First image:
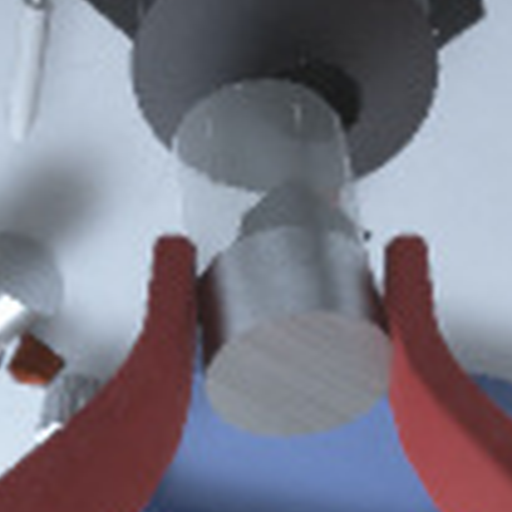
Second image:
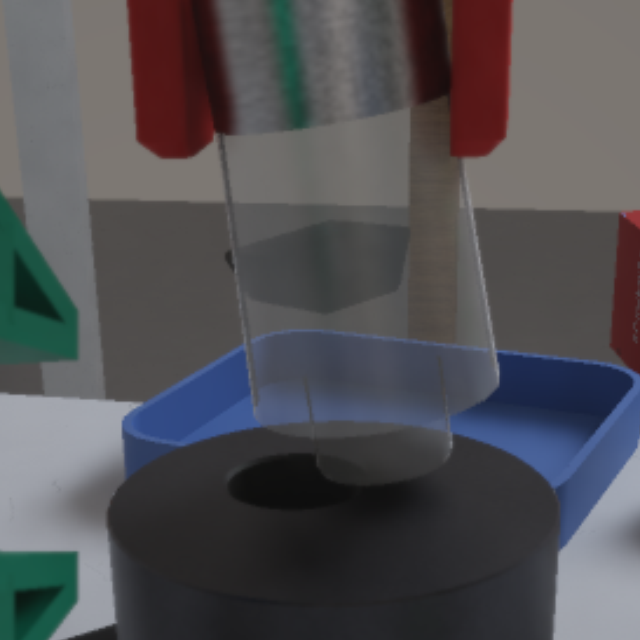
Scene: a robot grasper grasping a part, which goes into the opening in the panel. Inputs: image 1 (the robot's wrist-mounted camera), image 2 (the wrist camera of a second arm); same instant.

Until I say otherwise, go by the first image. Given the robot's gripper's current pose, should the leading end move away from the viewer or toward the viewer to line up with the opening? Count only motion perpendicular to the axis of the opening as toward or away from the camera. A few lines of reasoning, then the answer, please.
The first image: leading end at (252,120), opening at (314,103)
The second image: leading end at (385,460), opening at (295,480)
Let g be the gap along the axis, d the offset away from the first image's camera, and s the offset to the right in the first image
s ≈ -10.3 mm
In the first image it looks 2.4 mm out along the axis: 0.58 g + 0.81 d + 0.04 s = 2.4
In the second image it looks 2.0 mm out along the axis: 0.92 g + 0.38 d + 0.07 s = 2.0
Solving: g = 2.2 mm, d = 1.9 mm
So: toward
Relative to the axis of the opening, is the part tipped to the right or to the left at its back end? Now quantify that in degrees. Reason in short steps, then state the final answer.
Leading end at (252,120)
50 mm back along its center line: (295,345)
If it were straight, that would be at (242,344)
The difference has a component of 52.9 px to the right
At about 7.48 px/mm, that's 52.9 / 7.48 = 7.1 mm
Its back end leans asin(7.1 / 50) = 8° that way, so its leading end points to the left
So: 8° right
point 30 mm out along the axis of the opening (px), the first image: (317,223)
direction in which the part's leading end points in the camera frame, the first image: [-0.14, -0.68, 0.72]
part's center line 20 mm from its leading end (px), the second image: (360,293)
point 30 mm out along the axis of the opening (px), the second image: (288,224)
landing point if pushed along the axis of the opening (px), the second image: (385,477)
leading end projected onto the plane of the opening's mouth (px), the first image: (252,112)
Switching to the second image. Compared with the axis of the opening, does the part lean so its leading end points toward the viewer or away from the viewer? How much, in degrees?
2° toward
